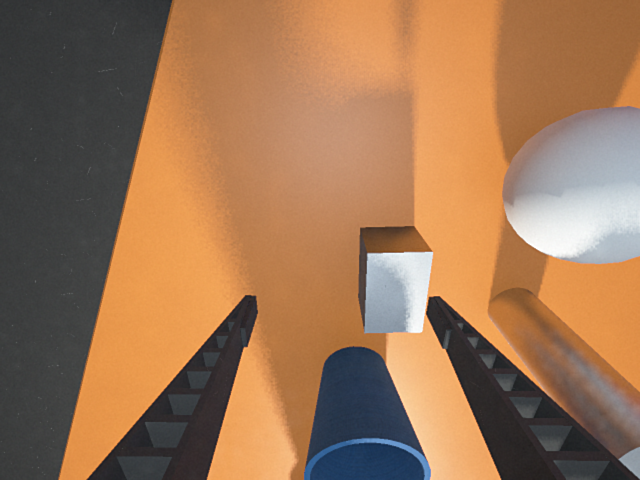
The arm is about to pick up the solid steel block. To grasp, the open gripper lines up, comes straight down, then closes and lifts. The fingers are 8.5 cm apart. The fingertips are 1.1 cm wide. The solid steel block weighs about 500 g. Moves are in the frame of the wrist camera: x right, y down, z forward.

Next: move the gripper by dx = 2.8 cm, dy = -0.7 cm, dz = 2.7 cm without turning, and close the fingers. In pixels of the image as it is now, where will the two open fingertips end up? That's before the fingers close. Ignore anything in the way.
(313, 282) and (457, 283)

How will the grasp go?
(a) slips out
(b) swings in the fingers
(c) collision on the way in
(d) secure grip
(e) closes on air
d
